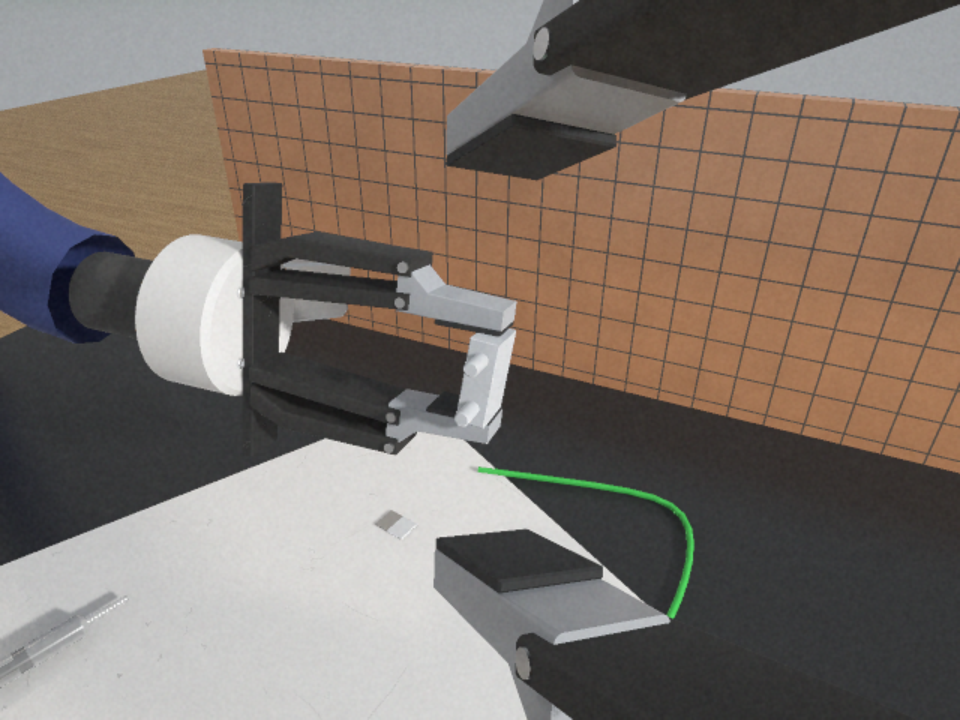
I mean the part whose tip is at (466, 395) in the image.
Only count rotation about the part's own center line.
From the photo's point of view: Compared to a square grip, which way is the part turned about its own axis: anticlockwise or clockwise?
clockwise
